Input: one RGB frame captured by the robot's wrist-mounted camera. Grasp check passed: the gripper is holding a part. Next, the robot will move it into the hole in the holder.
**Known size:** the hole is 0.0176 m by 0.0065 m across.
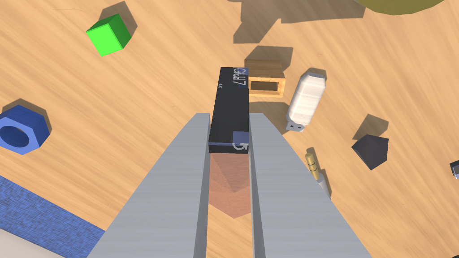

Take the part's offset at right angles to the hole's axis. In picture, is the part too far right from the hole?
No
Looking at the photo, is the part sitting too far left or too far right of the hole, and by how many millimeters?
Too far left, 17.4 mm
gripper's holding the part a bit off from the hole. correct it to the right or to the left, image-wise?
to the right
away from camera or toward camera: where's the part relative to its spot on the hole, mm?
toward camera, 14.1 mm
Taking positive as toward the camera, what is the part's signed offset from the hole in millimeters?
+14.1 mm
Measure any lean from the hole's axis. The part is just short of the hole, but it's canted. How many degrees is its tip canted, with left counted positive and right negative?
-3°
